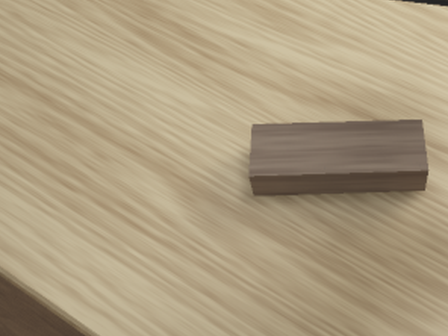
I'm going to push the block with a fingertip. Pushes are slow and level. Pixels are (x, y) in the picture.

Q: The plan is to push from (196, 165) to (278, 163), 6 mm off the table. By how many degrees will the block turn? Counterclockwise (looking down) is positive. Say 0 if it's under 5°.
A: 0
